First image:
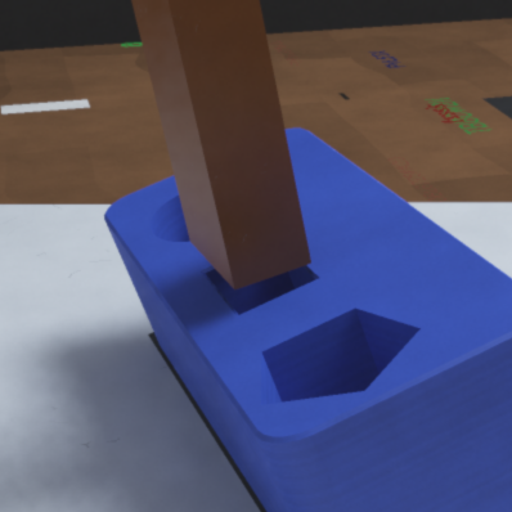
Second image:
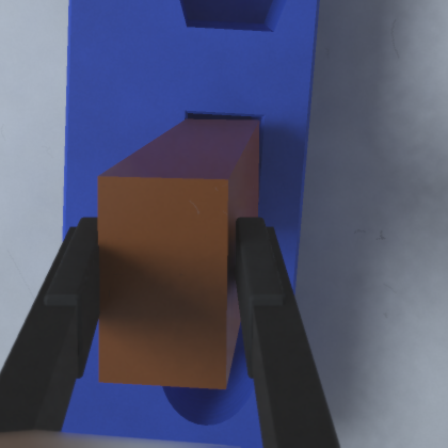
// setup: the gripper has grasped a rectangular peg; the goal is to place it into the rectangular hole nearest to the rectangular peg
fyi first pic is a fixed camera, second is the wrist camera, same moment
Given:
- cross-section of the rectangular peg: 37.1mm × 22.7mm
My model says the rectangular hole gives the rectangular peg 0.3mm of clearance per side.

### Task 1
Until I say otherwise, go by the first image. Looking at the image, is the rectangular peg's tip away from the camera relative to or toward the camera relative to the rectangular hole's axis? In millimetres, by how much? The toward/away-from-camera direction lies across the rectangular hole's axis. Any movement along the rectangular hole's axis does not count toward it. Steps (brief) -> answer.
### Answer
The first image: tip at (249, 252), rectangular hole at (258, 274)
The second image: tip at (221, 179), rectangular hole at (221, 173)
Let g be the gap along the axis, d the offset away from the first image's camera, and s the offset to the right in the first image
s ≈ 0.0 mm
In the first image it looks 6.7 mm out along the axis: 0.92 g + 0.4 d = 6.7
In the second image it looks 1.7 mm out along the axis: 0.24 g + 0.92 d - 0.32 s = 1.7
Solving: g = 7.3 mm, d = -0.1 mm
Answer: Toward, 0.1 mm
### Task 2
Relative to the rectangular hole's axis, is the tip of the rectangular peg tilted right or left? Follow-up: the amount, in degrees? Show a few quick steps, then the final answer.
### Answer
Tip at (249, 252)
50 mm back along its center line: (212, 86)
If it were straight, that would be at (185, 90)
The difference has a component of 26.3 px right
At about 3.79 px/mm, that's 26.3 / 3.79 = 6.9 mm
Its rear end leans asin(6.9 / 50) = 8° that way, so its tip points left
Answer: Left, 8 degrees
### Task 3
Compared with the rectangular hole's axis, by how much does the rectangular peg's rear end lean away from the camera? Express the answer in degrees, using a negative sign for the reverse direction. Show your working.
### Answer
If it were straight, the rectangular peg would be seen about 67° from end-on
It's seen about 64° from end-on
Its rear end leans 67 - 64 = 3° toward the camera, so its tip points away from the camera
Answer: -3
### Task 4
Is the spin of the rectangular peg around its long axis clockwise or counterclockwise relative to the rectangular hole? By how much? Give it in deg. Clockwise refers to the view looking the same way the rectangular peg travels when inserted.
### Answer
Counterclockwise, 3 degrees
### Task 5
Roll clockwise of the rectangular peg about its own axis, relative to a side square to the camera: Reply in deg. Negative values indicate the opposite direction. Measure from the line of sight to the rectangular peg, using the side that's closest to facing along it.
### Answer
-16
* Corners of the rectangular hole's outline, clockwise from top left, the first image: (203, 270), (275, 238), (315, 278), (239, 313)
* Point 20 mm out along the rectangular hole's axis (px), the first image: (233, 212)
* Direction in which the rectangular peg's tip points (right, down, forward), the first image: [0.12, 0.86, 0.49]
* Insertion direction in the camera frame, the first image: [0.27, 0.85, 0.46]
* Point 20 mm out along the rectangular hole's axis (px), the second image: (223, 190)
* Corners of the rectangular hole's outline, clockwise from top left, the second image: (187, 113), (261, 117), (253, 232), (181, 228)
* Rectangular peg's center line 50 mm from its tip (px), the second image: (203, 211)
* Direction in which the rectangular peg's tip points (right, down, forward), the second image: [0.12, -0.10, 0.99]
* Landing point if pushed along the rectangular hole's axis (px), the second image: (221, 173)
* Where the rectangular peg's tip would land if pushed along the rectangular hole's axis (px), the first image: (258, 274)
